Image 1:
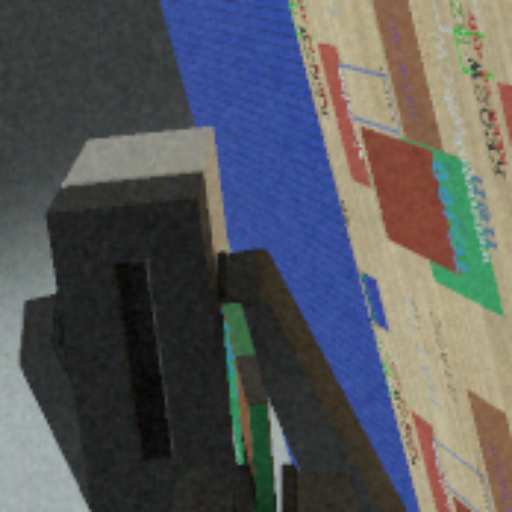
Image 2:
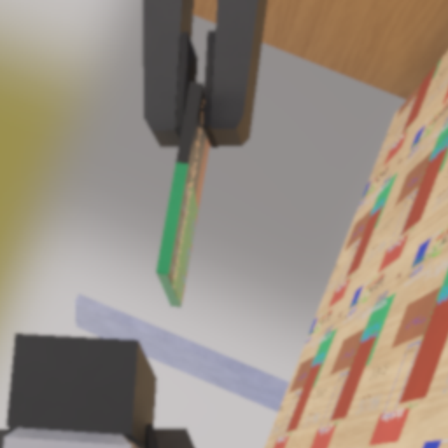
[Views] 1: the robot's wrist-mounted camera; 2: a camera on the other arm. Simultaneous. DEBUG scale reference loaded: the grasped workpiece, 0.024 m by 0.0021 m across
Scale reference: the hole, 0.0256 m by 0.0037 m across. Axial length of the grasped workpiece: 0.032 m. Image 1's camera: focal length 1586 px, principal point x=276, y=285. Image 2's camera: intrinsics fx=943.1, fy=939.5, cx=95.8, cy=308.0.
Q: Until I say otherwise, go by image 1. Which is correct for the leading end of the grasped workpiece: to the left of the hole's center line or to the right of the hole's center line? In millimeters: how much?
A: 12 mm right
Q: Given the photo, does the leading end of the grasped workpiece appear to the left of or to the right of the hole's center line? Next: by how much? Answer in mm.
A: 12 mm right
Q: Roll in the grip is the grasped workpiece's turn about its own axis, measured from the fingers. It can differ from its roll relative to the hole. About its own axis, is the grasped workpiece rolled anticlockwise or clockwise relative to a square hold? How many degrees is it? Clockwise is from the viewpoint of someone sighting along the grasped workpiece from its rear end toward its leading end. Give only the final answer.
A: 5.1° anticlockwise
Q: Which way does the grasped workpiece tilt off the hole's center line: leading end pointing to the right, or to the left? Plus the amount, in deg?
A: 6.1° left
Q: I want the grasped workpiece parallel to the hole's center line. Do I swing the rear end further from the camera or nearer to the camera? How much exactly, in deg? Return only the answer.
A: 1.4° further
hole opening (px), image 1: x=144, y=364
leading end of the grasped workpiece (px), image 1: x=239, y=401
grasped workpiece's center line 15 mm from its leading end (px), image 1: x=251, y=451
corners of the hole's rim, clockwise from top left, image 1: x=114, y=266, x=144, y=262, x=172, y=458, x=143, y=461
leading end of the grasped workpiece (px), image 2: x=169, y=291
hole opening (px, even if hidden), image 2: x=94, y=358
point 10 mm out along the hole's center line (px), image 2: x=98, y=300
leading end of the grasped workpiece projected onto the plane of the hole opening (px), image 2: x=164, y=360
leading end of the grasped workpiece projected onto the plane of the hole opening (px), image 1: x=242, y=367
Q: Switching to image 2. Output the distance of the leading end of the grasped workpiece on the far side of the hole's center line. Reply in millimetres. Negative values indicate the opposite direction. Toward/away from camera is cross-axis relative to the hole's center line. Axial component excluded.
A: -3
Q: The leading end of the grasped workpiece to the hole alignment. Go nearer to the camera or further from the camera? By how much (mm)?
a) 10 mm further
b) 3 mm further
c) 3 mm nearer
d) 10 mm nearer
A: b
